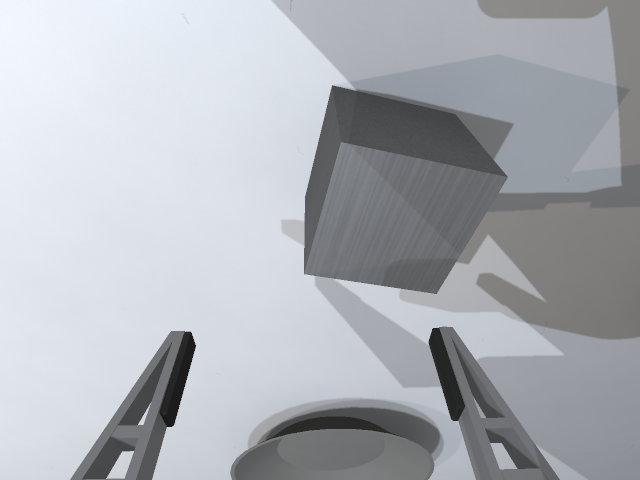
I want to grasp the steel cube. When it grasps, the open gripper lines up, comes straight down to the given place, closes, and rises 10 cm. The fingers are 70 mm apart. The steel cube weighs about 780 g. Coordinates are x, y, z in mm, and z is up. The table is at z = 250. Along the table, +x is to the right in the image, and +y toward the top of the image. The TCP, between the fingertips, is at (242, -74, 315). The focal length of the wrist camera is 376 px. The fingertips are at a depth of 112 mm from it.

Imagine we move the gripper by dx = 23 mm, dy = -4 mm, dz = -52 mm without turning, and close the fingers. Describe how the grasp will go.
It slips out as the fingers close.
